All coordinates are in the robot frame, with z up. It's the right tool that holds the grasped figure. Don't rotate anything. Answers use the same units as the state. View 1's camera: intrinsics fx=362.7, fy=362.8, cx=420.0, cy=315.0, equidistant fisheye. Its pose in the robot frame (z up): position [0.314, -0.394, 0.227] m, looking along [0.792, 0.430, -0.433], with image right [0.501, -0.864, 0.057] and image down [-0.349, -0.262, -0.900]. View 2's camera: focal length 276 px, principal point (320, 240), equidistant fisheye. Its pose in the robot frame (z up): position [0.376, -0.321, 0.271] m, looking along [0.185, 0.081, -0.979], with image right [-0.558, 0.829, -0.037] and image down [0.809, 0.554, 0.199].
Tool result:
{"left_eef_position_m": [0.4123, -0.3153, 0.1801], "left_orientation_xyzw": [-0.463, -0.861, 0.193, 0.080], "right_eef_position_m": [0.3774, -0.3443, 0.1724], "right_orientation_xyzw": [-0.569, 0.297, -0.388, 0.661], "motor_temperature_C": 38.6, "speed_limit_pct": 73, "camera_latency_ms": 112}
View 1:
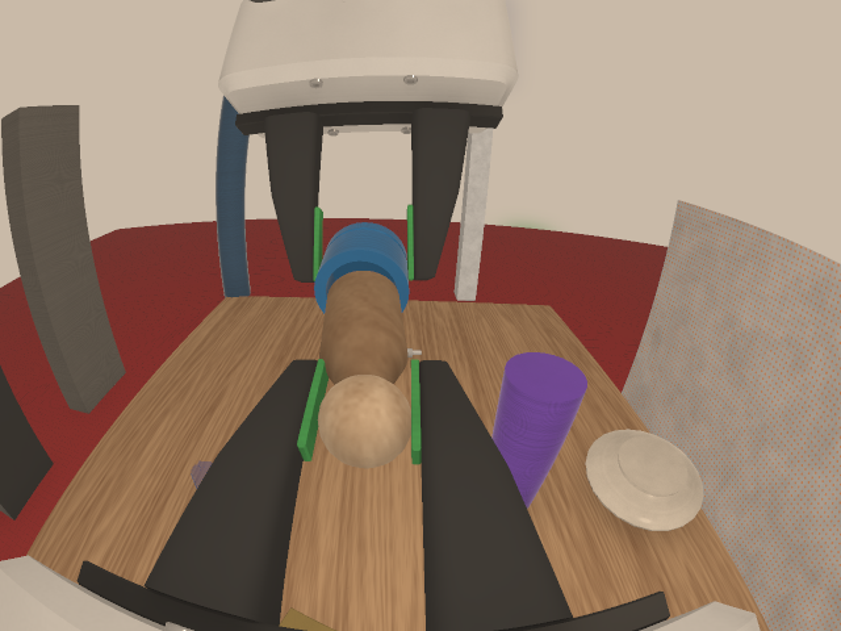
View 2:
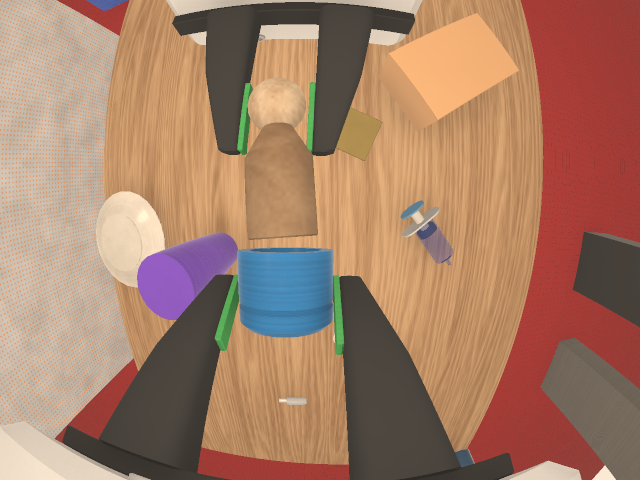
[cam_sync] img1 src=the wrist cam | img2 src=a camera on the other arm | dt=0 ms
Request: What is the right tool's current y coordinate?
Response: -0.3443

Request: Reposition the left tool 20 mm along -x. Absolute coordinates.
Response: [0.3923, -0.3153, 0.1801]
